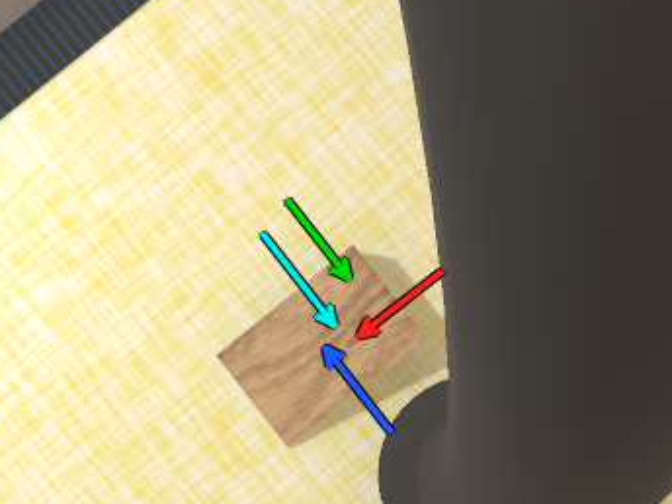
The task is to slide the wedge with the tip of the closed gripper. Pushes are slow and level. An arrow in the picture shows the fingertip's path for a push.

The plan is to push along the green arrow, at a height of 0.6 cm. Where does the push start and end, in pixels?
From (288, 200) to (348, 277)

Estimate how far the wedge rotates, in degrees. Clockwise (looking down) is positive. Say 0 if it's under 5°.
20
